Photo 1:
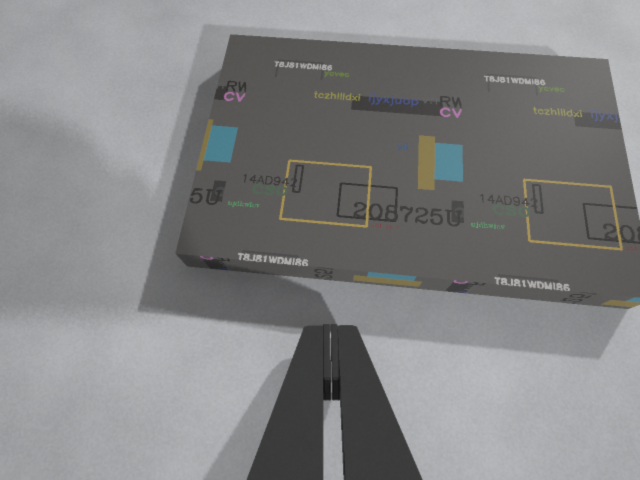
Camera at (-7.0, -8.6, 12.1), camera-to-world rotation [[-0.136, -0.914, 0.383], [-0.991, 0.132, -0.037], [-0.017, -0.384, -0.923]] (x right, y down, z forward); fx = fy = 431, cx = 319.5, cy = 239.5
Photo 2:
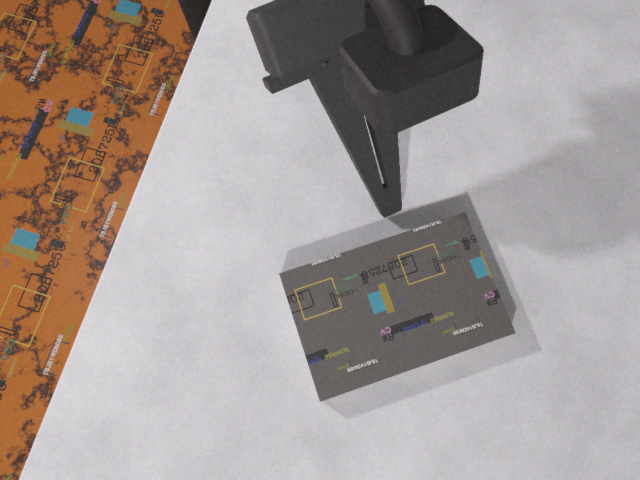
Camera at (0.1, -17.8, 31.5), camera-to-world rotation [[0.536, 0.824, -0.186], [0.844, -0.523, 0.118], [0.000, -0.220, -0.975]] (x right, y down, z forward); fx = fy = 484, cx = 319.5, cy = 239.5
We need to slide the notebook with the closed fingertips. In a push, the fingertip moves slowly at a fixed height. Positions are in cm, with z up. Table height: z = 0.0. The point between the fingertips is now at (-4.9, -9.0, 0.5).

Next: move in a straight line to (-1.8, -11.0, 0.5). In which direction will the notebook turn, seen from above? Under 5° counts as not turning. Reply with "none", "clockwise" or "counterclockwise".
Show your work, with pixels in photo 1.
The push goes from (330, 333) to (382, 222).
In photo 1, it goes mostly up.
The center of mass is at (408, 157).
The push's line passes through the center of mass.
Pushing up, through the center of mass, slides it with almost no turn.
Answer: none

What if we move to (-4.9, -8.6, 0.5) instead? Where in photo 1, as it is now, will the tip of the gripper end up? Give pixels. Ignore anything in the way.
(313, 336)
